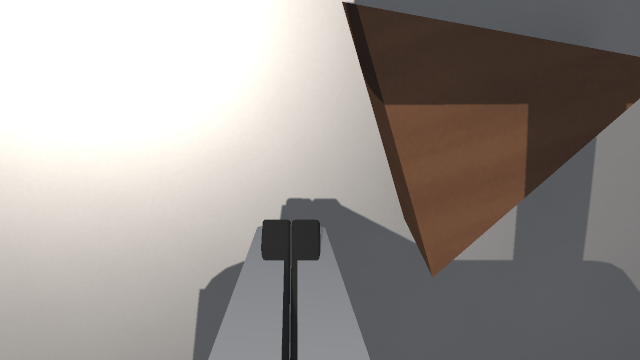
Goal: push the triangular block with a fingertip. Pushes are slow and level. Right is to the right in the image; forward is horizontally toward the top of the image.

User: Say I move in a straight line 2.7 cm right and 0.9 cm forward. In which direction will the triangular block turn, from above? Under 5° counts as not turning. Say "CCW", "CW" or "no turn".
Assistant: CCW

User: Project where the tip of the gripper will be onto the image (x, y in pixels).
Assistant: (429, 189)

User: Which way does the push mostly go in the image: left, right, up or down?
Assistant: right

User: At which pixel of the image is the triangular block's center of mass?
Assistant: (465, 107)
